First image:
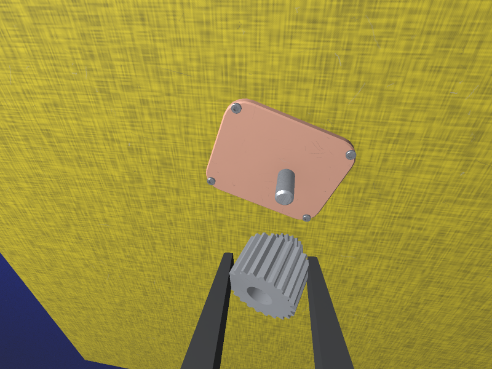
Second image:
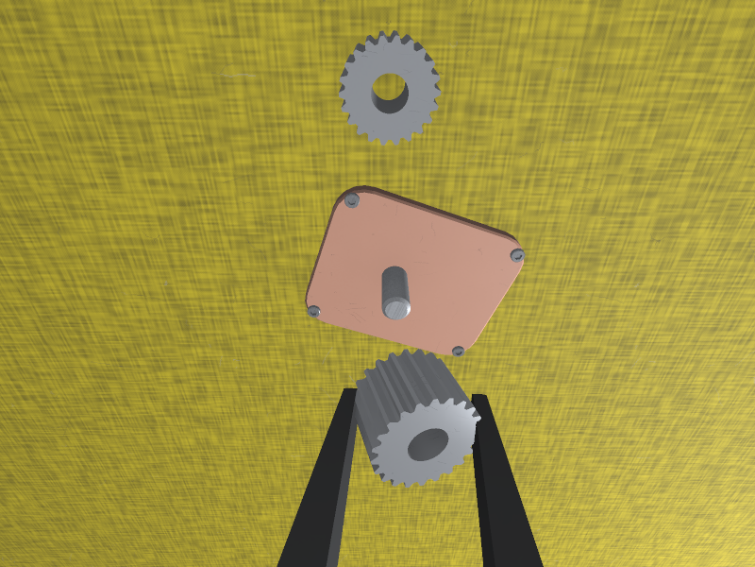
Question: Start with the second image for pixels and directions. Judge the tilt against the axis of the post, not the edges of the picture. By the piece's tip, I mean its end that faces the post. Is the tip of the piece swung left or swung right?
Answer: It's swung left.
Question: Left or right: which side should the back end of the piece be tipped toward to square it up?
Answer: Left
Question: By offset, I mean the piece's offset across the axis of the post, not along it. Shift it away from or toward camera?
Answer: Away
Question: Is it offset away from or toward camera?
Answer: Toward
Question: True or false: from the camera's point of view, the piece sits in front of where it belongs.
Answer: True
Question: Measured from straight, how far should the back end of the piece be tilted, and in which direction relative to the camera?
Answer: 4°, away from the camera
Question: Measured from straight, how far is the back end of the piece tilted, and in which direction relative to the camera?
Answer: 4°, toward the camera
